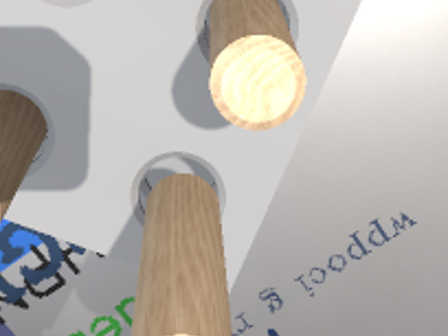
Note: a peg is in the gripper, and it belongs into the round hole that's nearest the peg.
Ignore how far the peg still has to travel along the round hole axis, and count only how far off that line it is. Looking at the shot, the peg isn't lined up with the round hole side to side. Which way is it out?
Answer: Right
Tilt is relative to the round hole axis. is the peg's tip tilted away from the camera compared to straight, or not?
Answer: yes
